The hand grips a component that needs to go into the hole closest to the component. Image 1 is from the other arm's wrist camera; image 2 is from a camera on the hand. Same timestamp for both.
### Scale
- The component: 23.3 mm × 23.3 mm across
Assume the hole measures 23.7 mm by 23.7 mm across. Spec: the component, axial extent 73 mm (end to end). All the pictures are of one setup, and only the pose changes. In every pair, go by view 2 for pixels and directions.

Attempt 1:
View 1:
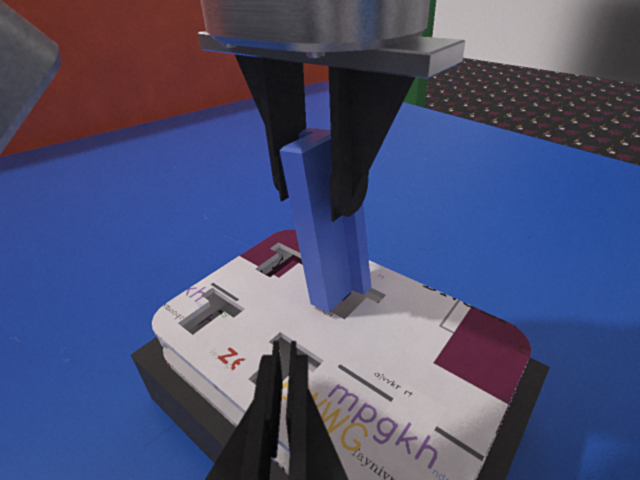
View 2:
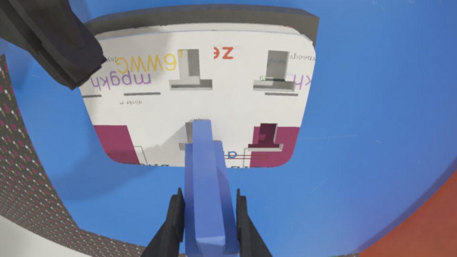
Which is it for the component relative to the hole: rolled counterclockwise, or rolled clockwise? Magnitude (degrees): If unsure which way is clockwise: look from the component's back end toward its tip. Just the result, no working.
counterclockwise, 0.3°
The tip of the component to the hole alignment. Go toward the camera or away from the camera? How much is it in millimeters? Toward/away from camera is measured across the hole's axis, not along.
away, 4.7 mm
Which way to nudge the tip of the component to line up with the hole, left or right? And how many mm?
left, 4.3 mm
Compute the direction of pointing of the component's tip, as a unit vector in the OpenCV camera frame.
[-0.13, -0.61, 0.78]

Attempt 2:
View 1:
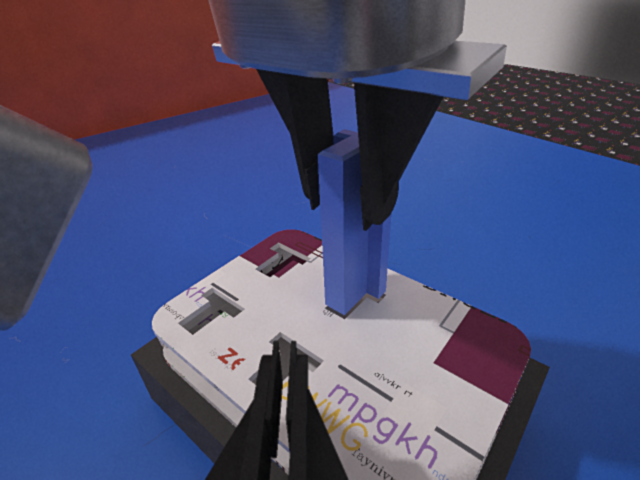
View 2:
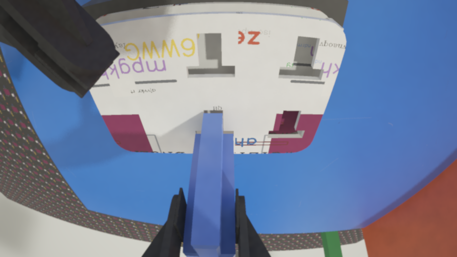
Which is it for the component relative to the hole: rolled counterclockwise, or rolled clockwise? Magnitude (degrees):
0.0°
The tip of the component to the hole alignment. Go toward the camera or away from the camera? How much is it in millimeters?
0.0 mm
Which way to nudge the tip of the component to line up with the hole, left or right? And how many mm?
0.0 mm
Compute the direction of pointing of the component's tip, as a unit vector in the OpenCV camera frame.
[0.00, -0.72, 0.69]

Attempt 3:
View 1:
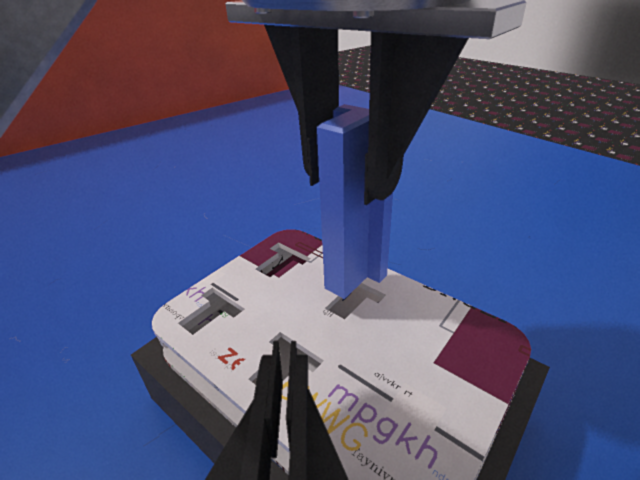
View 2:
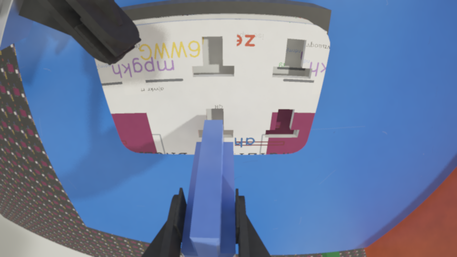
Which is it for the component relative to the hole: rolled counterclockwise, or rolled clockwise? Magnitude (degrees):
0.0°
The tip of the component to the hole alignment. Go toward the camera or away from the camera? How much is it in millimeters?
0.0 mm
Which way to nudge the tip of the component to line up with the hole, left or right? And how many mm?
0.0 mm
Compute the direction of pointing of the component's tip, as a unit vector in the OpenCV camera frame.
[0.00, -0.62, 0.79]

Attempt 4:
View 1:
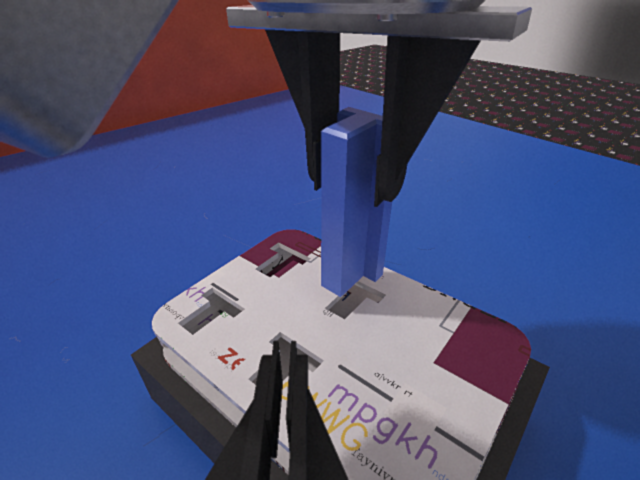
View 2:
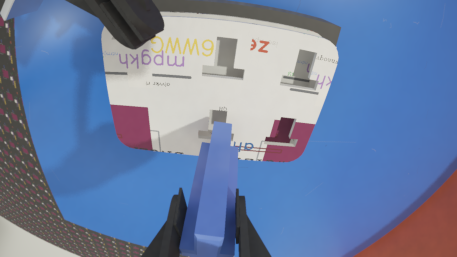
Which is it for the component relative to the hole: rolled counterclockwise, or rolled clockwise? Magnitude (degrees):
clockwise, 0.4°
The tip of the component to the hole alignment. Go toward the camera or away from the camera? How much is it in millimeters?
toward, 1.7 mm
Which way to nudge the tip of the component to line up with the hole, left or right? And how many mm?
left, 3.0 mm
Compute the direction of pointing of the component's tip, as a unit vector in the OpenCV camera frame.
[0.05, -0.58, 0.81]

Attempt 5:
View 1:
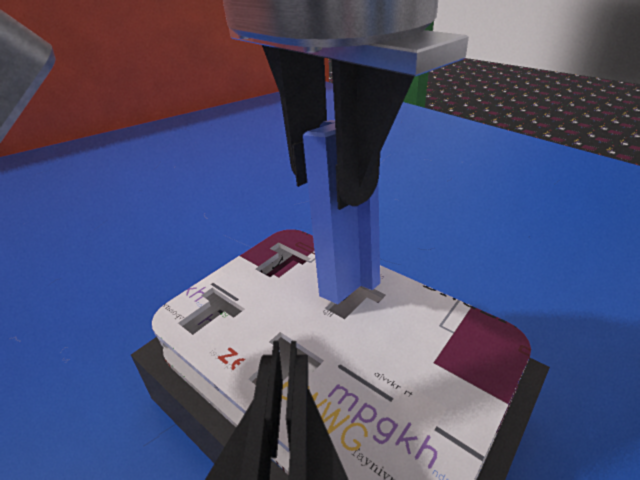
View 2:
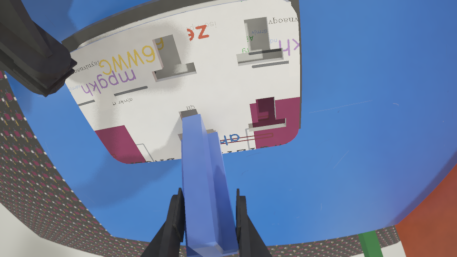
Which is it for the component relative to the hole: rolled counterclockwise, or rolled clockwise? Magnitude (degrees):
clockwise, 0.5°
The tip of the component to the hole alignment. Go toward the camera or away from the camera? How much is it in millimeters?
away, 1.4 mm
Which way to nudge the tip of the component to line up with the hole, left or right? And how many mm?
left, 2.7 mm
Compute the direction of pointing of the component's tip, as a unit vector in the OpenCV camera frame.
[-0.16, -0.69, 0.70]
